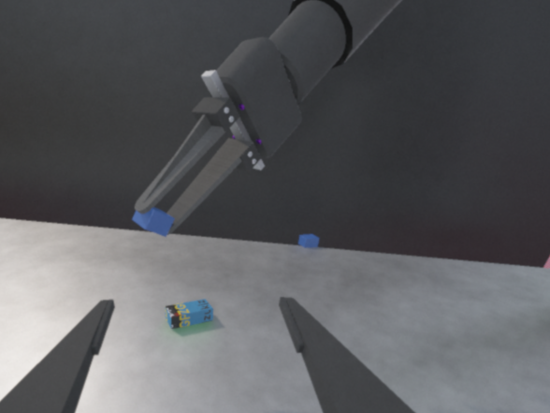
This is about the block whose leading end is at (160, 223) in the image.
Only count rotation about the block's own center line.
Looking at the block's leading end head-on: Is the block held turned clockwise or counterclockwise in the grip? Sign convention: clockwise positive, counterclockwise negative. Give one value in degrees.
-20
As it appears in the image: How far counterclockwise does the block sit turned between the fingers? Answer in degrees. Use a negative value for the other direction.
20
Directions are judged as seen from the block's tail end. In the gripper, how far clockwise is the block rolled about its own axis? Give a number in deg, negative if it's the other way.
20
